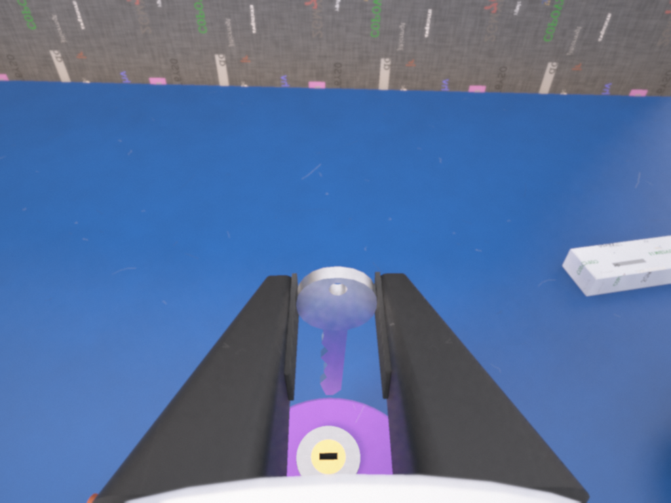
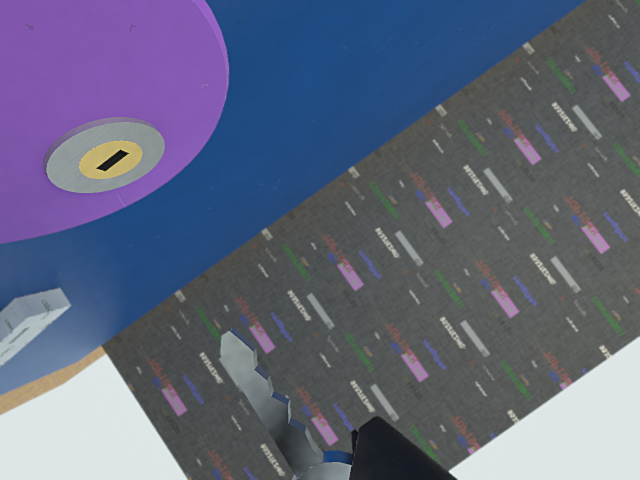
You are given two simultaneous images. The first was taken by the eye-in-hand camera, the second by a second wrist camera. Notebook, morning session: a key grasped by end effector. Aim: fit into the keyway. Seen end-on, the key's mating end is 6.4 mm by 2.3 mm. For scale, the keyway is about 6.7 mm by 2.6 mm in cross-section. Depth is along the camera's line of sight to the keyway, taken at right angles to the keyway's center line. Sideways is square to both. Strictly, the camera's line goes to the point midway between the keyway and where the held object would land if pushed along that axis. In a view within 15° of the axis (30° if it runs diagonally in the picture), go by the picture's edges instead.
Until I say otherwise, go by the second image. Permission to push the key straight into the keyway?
Yes. It's lined up and straight, so guide it straight in.
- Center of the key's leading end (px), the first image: [329, 391]
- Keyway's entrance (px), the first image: [328, 456]
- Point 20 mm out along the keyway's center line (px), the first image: [328, 429]
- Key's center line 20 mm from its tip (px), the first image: [332, 351]
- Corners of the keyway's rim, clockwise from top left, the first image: [319, 452], [337, 452], [337, 459], [319, 460]
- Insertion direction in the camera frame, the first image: [-0.01, 0.73, 0.68]
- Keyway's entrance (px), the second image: [112, 160]
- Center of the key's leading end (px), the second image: [227, 331]
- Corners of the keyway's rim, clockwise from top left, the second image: [95, 168], [120, 149], [129, 153], [105, 171]
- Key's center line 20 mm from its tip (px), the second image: [279, 415]
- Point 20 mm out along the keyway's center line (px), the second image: [163, 236]
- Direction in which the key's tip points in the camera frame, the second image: [-0.55, -0.83, 0.05]
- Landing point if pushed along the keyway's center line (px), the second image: [111, 160]
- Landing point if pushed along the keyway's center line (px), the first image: [328, 456]
